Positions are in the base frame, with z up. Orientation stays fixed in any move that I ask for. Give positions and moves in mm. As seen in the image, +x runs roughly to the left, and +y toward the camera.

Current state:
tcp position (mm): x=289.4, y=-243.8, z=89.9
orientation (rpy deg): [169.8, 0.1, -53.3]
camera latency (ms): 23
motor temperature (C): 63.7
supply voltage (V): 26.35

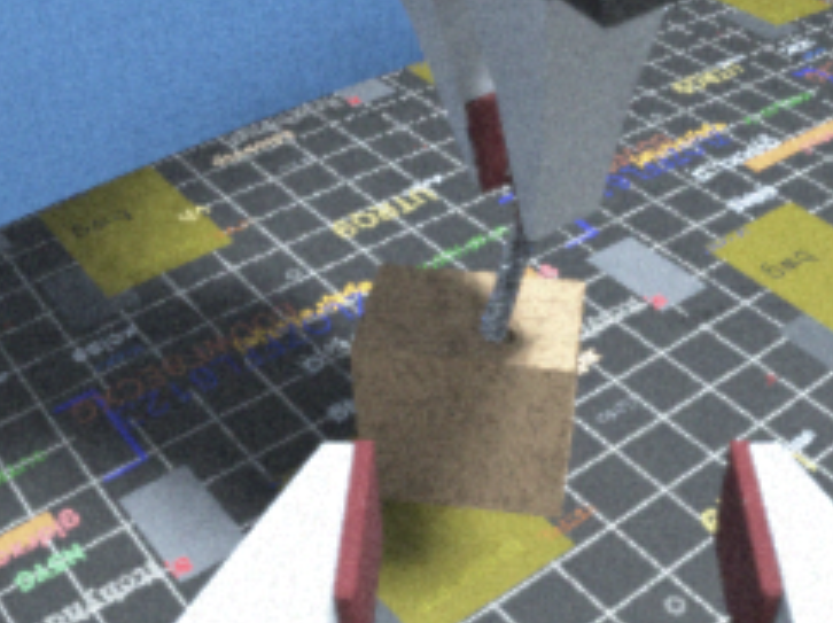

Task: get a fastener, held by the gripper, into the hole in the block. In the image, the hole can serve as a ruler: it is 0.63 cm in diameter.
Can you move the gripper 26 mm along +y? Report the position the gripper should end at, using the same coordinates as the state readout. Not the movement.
x=289.4, y=-217.8, z=89.9

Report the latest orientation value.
[169.8, 0.1, -53.3]
